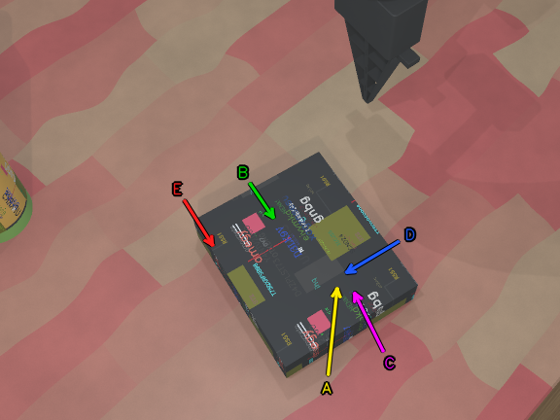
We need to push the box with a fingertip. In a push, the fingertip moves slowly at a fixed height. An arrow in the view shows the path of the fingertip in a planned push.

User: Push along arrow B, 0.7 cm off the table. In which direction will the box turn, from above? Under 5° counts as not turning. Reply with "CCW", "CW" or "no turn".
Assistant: no turn
